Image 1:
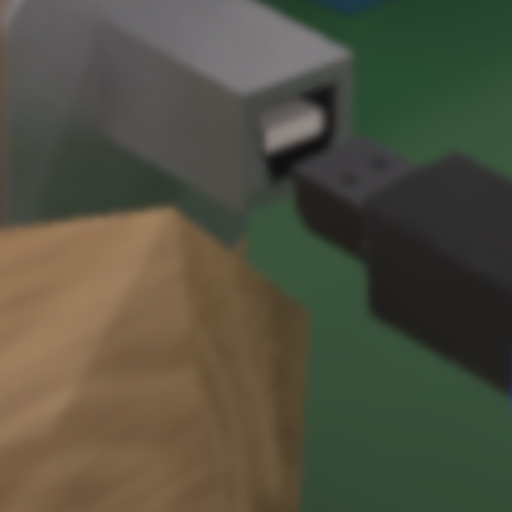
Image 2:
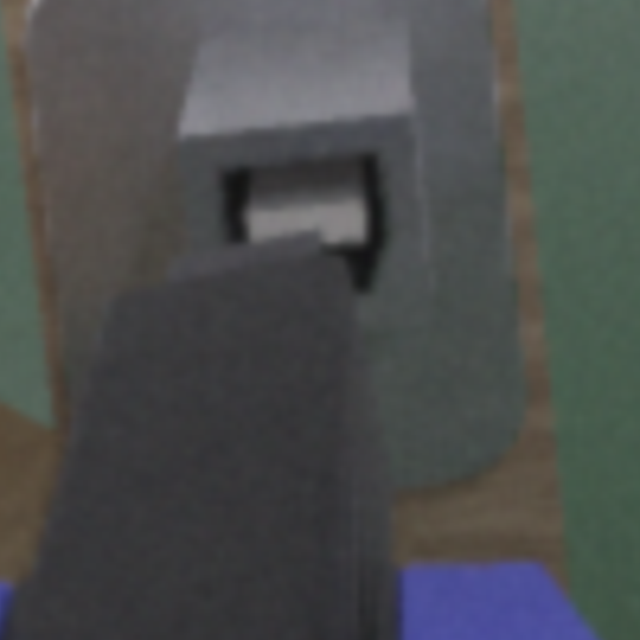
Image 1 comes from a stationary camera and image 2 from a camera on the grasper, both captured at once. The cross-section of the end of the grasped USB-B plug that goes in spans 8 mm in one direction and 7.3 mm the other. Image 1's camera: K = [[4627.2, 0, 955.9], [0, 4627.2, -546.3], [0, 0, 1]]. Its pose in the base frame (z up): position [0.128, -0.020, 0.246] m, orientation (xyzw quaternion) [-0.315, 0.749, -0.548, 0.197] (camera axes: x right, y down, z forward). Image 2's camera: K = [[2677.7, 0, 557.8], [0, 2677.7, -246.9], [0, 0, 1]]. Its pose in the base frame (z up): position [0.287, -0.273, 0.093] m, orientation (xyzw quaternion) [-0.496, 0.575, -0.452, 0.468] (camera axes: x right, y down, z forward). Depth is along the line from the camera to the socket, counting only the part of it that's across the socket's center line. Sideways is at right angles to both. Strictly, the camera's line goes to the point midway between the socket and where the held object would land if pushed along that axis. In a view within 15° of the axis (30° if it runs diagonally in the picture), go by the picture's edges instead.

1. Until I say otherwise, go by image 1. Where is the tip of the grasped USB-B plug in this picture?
[327, 184]
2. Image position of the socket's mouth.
[298, 134]
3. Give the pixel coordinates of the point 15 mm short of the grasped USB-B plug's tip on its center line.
[434, 243]
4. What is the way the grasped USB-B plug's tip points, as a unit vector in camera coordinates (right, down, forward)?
[-0.72, -0.26, 0.64]
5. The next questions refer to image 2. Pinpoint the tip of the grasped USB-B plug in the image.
[259, 305]
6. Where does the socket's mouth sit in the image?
[306, 230]
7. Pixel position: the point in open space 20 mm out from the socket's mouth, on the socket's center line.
[296, 364]
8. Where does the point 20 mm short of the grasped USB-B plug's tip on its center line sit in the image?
[241, 459]
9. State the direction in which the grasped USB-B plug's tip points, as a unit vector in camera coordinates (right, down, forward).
[-0.07, -0.15, 0.99]
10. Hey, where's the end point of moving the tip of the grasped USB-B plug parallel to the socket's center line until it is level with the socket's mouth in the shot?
[264, 260]
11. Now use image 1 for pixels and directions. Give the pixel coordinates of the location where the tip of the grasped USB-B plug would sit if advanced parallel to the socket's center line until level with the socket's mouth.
[277, 156]
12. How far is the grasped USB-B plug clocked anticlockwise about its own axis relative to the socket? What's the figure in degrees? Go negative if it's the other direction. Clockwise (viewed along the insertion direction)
6
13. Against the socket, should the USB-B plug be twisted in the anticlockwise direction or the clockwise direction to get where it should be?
clockwise
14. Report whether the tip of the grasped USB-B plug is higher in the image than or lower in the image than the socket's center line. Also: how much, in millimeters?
2.7 mm lower
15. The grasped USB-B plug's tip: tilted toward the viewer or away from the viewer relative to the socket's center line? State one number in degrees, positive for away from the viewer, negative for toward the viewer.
0
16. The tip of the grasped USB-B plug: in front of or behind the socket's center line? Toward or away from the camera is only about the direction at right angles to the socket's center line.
In front
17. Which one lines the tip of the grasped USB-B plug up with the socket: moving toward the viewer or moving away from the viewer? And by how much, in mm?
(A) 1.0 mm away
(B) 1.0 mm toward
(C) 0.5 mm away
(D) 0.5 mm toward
A
